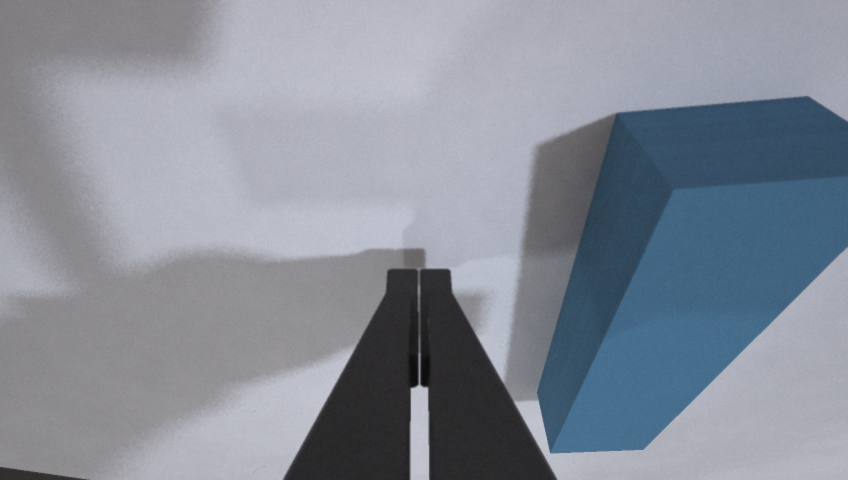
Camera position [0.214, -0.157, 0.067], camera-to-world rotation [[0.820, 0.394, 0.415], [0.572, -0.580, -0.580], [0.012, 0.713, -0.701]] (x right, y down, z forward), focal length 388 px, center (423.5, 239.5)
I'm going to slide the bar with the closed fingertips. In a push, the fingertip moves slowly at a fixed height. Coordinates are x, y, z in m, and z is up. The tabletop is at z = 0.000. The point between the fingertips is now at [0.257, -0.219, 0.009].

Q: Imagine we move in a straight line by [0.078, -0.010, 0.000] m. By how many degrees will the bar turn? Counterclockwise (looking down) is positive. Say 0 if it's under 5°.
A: 18

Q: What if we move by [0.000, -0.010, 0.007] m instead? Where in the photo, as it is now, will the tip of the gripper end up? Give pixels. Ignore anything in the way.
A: [396, 328]
